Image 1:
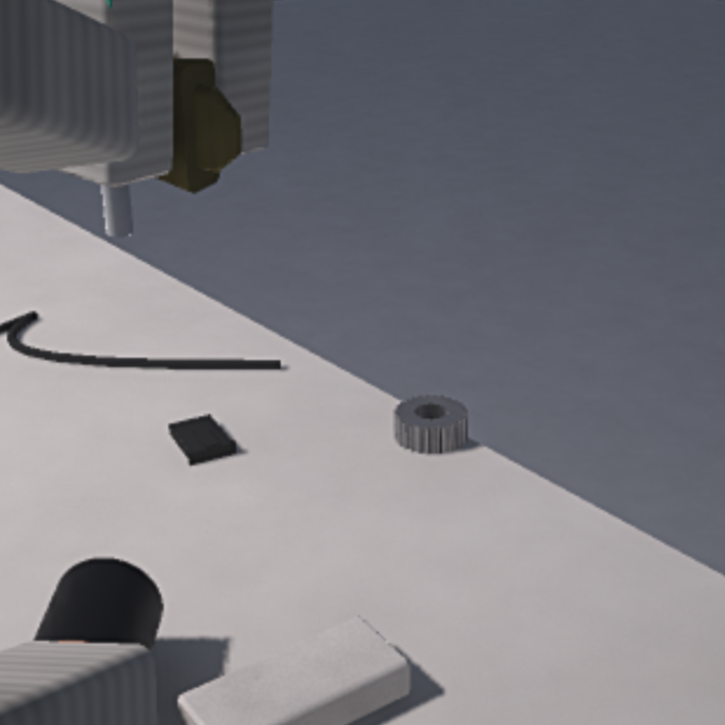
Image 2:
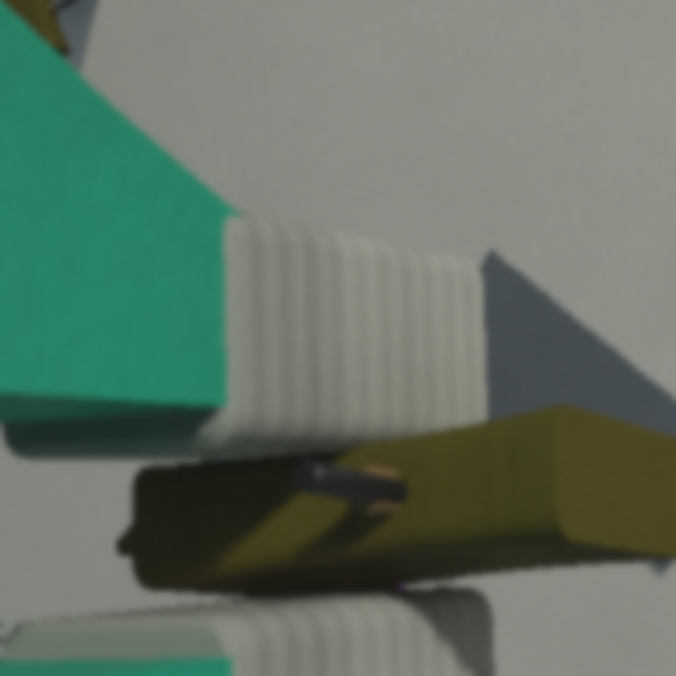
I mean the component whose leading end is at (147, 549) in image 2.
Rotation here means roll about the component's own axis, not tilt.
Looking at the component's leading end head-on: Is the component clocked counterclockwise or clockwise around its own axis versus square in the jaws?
Counterclockwise
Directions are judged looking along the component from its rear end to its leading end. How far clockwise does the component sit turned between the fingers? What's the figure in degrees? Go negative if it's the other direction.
6
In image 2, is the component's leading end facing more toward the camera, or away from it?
Away
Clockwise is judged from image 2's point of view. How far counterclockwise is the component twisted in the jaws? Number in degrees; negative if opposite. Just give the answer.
-6
